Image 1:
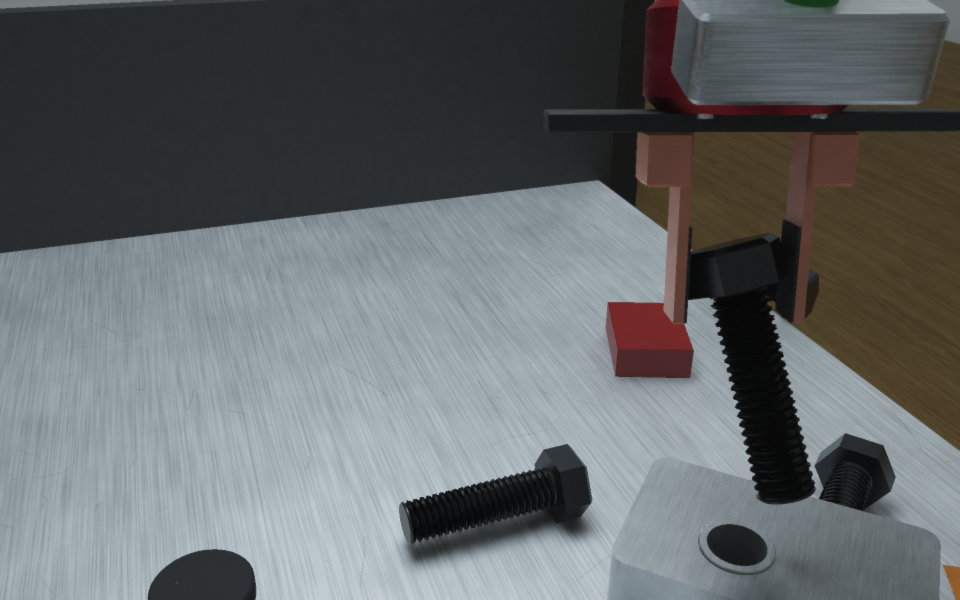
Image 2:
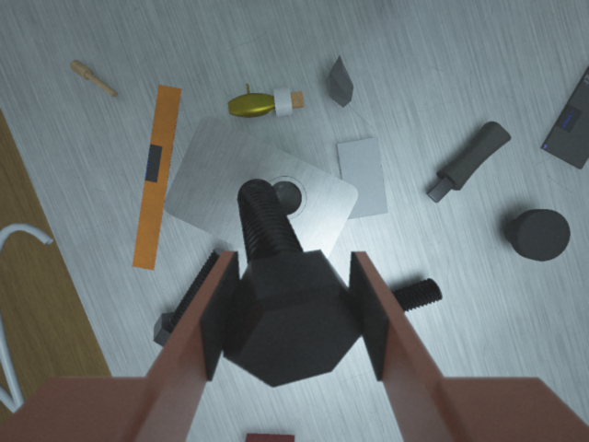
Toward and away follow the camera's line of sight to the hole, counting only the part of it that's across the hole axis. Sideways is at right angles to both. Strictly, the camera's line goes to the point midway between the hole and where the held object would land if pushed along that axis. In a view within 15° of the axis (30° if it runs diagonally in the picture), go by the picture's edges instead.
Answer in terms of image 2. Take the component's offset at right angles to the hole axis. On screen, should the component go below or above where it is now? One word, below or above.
below
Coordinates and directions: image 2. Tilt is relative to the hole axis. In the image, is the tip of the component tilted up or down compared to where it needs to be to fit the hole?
up
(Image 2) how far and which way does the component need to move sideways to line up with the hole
13.4 mm right
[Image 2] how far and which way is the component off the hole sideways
13.4 mm left
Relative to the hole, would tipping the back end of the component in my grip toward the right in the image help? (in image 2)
No
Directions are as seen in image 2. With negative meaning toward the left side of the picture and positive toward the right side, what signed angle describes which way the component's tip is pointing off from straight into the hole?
-15°
